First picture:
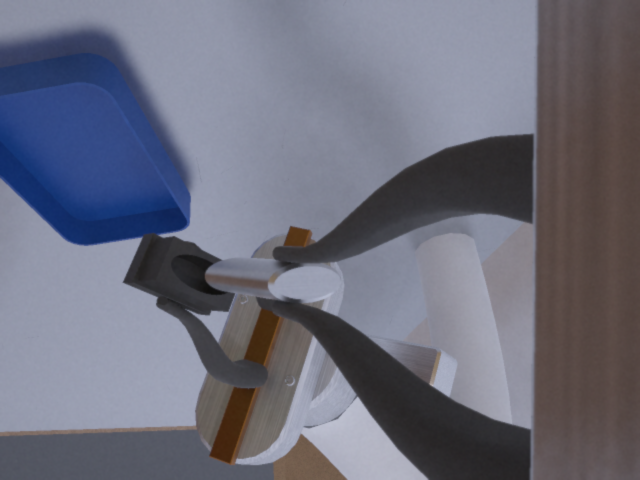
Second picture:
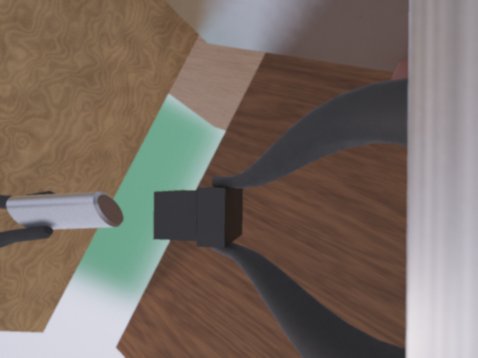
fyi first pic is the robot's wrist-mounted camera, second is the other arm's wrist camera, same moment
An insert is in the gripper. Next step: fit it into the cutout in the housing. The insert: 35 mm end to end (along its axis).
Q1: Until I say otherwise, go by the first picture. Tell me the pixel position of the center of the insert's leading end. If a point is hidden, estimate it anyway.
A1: (238, 274)
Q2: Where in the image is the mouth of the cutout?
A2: (202, 275)
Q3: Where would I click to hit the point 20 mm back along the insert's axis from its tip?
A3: (275, 278)
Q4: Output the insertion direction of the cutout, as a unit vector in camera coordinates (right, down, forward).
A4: [-0.63, 0.06, 0.77]
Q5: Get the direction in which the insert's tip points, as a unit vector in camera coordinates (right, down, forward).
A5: [-0.62, -0.01, 0.78]
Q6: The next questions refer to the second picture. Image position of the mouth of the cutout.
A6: (168, 212)
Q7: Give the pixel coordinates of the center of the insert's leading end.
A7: (111, 209)
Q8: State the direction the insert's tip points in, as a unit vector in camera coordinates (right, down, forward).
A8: [0.99, -0.05, -0.16]
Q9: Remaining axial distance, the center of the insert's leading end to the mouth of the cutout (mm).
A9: 22 mm
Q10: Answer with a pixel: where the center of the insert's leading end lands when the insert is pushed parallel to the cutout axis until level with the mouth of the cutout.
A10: (168, 211)
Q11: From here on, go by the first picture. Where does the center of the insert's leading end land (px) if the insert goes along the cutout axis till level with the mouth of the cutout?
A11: (204, 275)
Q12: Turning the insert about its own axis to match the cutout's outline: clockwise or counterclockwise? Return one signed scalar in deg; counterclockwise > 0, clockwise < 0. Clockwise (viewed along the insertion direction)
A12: -25.1
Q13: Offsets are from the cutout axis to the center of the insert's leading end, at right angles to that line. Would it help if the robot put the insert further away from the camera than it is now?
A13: No
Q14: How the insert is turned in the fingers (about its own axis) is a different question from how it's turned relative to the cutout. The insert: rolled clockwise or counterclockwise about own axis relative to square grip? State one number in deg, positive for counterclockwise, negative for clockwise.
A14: 0.0
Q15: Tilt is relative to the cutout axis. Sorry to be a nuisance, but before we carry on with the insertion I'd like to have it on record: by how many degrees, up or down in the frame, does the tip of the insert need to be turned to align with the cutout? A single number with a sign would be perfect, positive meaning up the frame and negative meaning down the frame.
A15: -3.8°
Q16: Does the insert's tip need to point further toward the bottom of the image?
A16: Yes
